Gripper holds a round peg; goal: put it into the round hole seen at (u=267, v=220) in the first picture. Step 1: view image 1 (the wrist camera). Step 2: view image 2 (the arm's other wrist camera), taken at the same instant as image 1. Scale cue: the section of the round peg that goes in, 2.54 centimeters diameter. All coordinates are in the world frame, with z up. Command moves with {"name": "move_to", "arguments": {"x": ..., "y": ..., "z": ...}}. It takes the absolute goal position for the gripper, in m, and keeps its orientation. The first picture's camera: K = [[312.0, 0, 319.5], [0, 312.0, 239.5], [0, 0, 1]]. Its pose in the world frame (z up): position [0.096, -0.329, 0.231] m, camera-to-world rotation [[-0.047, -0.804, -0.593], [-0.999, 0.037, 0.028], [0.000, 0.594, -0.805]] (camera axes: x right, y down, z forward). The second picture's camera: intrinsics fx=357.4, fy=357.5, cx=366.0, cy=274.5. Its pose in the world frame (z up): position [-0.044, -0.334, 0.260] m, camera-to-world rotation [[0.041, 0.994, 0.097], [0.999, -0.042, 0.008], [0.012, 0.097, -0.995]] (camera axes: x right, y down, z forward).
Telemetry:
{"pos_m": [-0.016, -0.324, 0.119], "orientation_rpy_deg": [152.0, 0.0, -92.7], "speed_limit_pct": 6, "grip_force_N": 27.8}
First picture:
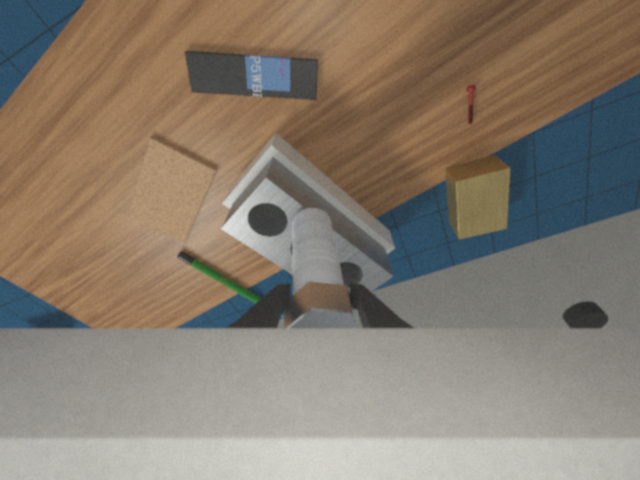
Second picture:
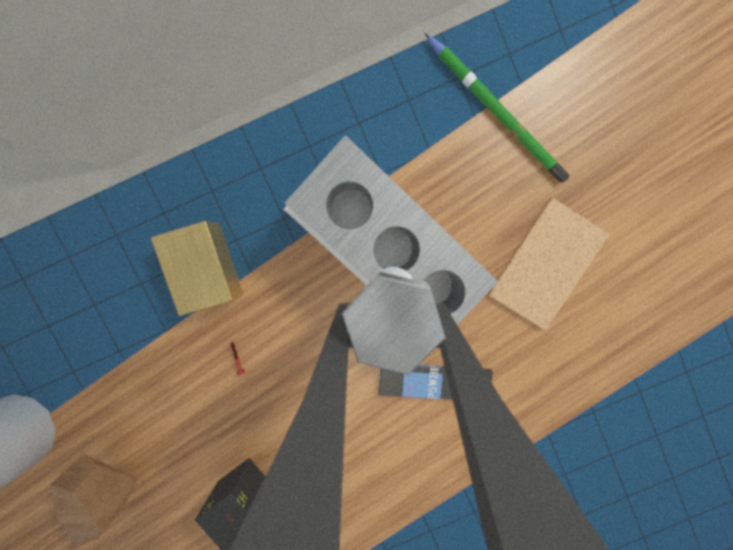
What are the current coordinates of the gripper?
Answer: [-0.016, -0.324, 0.119]
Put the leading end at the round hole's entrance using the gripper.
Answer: {"name": "move_to", "arguments": {"x": -0.013, "y": -0.295, "z": 0.117}}
